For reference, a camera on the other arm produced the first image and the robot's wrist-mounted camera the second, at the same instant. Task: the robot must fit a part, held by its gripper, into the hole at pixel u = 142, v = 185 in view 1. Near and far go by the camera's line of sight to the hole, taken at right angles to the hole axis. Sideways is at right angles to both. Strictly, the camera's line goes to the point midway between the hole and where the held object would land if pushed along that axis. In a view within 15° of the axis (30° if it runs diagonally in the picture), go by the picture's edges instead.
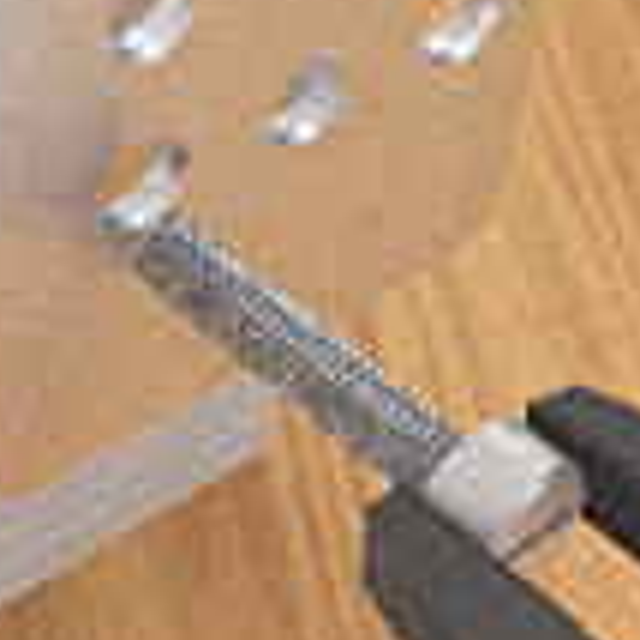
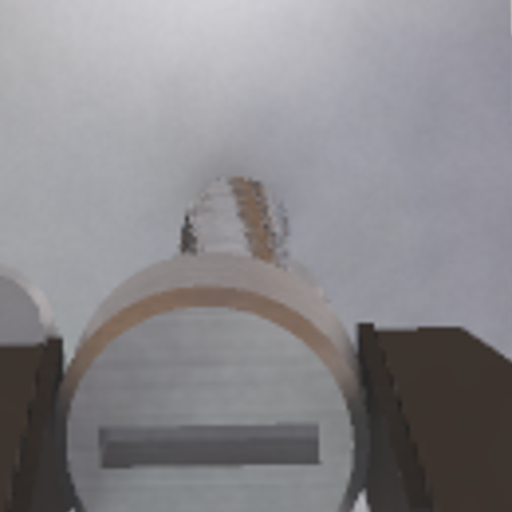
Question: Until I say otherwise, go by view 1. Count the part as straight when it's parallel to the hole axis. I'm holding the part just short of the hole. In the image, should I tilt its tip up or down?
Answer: Up
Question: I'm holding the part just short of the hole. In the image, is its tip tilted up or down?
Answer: Down
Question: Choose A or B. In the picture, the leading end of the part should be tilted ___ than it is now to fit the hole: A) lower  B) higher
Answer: B
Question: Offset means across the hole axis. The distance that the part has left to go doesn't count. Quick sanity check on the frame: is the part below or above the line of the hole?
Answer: Below
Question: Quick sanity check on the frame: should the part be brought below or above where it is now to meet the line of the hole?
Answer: Above
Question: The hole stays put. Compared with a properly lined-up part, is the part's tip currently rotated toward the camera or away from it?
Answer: The tip is rotated 2° toward the camera.
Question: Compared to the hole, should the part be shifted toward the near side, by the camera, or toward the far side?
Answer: Toward the near side, 8.9 mm.
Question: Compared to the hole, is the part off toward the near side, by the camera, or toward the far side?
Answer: Toward the far side, 8.9 mm.
